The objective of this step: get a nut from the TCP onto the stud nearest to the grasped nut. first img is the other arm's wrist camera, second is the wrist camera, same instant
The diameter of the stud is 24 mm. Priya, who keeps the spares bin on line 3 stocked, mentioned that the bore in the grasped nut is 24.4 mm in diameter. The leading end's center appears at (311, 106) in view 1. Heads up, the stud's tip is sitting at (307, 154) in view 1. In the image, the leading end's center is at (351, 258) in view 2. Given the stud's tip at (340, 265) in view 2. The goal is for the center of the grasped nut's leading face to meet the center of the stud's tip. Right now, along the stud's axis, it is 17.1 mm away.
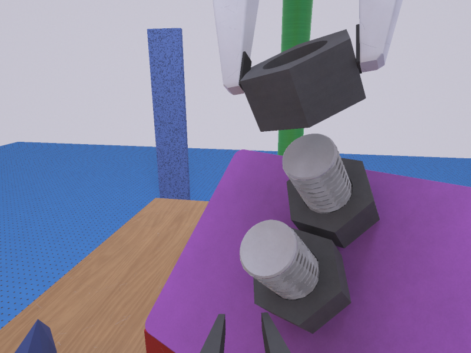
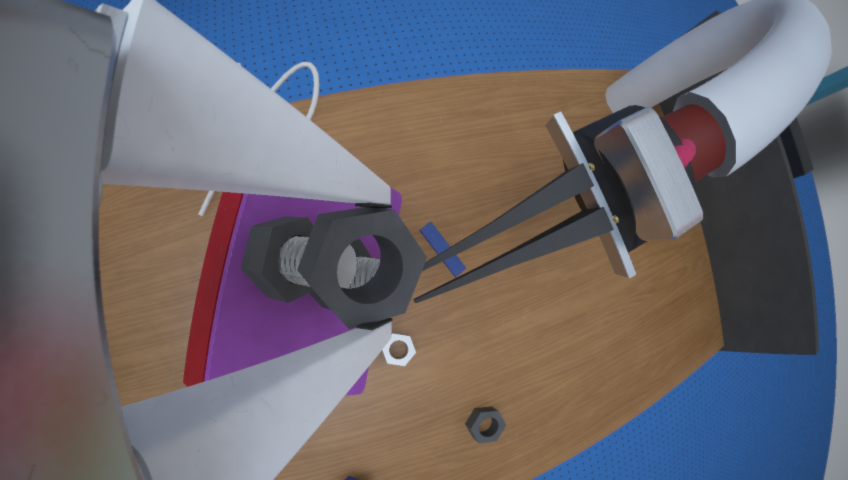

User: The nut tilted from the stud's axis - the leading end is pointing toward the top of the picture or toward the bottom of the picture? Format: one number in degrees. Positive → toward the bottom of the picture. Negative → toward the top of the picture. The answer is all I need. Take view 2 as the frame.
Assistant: -9.6

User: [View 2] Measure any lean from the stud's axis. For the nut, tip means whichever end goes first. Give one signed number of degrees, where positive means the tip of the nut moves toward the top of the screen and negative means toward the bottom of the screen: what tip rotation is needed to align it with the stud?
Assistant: -9.6

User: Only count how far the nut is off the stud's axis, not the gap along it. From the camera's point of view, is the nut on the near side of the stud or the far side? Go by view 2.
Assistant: The near side.

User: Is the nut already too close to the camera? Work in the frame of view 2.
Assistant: Yes

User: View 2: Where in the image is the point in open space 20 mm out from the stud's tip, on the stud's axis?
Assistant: (374, 270)

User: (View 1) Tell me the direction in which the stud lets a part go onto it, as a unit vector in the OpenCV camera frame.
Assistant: [0.45, 0.51, 0.74]

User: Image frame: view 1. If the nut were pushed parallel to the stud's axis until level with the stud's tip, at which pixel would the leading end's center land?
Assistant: (322, 133)

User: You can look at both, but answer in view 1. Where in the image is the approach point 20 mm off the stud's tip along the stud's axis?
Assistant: (292, 125)

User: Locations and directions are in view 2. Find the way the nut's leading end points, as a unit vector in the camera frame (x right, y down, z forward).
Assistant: [-0.50, -0.15, 0.85]

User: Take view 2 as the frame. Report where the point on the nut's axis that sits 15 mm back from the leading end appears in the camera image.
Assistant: (365, 266)

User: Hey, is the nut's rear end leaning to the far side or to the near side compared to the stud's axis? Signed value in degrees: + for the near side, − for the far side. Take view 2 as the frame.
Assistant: 26.1

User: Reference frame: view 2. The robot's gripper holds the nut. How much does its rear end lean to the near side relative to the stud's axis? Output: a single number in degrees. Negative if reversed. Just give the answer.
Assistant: 26.1

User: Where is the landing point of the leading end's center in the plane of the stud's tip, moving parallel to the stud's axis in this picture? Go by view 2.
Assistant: (322, 254)
